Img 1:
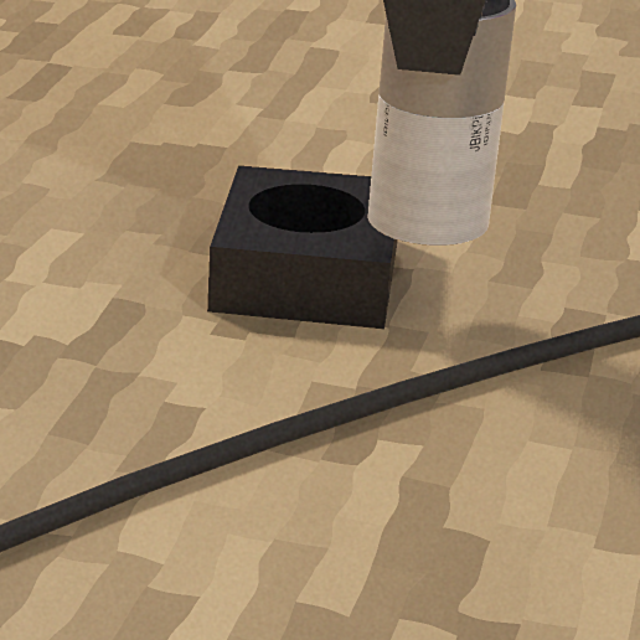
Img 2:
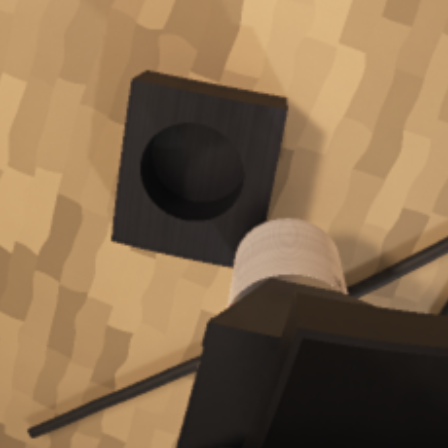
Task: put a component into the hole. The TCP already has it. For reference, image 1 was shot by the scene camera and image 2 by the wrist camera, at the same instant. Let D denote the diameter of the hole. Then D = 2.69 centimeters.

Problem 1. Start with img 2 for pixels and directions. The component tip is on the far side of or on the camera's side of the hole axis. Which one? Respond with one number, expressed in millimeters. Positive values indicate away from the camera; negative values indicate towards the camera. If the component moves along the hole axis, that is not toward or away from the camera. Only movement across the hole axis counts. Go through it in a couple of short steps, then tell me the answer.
Img 2: tip at (287, 264), hole at (191, 173)
Img 1: tip at (427, 221), hole at (306, 207)
Let g be the gap along the axis, d the offset away from img 2's camera, and s the offset to the right in img 2
s ≈ 27.8 mm
In img 2 it looks 10.9 mm out along the axis: 0.36 g + 0.9 d - 0.25 s = 10.9
In img 1 it looks -1.5 mm out along the axis: 0.91 g - 0.41 d - 0.03 s = -1.5
Solving: g = 7.0 mm, d = 17.1 mm
=> 17.1
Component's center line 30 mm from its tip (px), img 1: (441, 91)
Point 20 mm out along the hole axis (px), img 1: (312, 127)
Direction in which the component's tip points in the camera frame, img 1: [0.01, 0.87, 0.49]
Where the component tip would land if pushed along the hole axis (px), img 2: (287, 251)
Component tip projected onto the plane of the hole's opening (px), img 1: (424, 250)
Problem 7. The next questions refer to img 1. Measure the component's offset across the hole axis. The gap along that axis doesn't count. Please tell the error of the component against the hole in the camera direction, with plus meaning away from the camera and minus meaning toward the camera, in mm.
-18.2 mm
